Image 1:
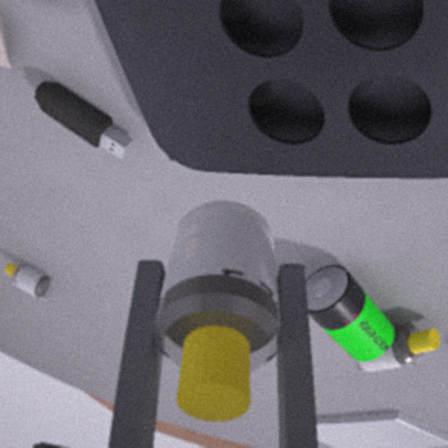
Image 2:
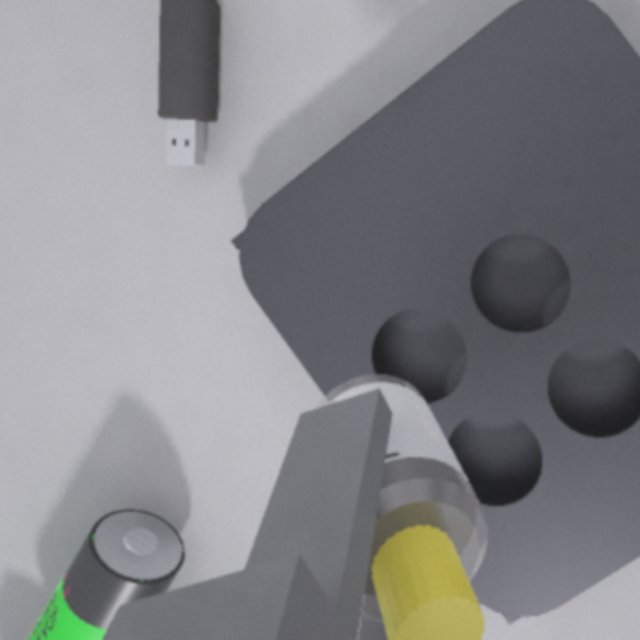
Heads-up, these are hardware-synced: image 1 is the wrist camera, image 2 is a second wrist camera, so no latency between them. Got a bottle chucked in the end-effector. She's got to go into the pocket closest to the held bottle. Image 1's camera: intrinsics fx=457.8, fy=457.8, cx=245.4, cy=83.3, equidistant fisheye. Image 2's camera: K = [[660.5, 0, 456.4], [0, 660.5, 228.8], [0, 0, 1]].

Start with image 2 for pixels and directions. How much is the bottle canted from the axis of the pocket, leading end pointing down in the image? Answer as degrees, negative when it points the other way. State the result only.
-11
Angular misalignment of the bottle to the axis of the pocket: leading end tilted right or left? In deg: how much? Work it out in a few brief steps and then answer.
Leading end at (367, 426)
30 mm back along its center line: (406, 541)
If it were straight, that would be at (306, 507)
The difference has a component of 92.9 px right
At about 7.28 px/mm, that's 92.9 / 7.28 = 12.8 mm
Its rear end leans asin(12.8 / 30) = 25° that way, so its leading end points left
So: 25° left
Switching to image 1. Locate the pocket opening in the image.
(285, 113)
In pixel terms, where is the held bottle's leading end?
(224, 237)
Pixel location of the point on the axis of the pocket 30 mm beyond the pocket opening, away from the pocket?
(252, 181)
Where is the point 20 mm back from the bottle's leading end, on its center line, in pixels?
(220, 294)
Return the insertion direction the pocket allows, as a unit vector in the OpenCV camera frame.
[0.34, -0.53, 0.77]
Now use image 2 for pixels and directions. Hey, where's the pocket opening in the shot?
(418, 356)
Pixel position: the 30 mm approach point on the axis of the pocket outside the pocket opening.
(390, 393)
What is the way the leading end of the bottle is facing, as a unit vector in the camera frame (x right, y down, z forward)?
[-0.30, -0.24, 0.92]
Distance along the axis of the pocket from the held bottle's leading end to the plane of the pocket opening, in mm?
49.1 mm
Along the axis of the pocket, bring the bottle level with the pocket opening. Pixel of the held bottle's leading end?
(420, 356)
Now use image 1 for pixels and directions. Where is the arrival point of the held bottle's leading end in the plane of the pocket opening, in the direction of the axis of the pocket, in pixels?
(285, 112)
